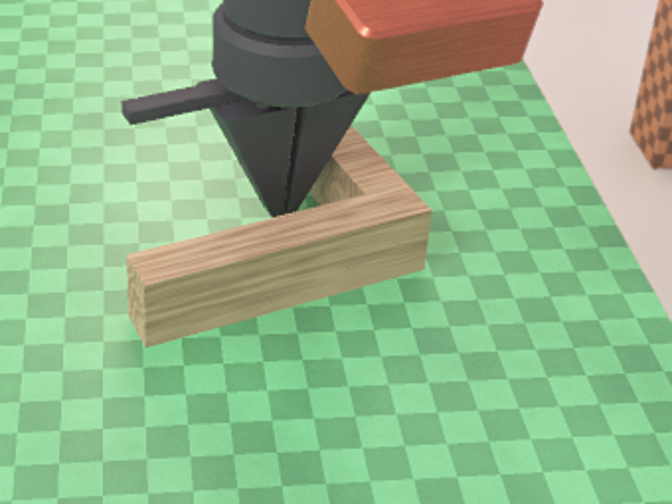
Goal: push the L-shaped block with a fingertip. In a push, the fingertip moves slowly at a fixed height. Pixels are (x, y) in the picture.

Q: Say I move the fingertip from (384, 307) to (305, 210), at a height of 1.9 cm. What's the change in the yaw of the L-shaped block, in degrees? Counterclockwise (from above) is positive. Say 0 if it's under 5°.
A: 0
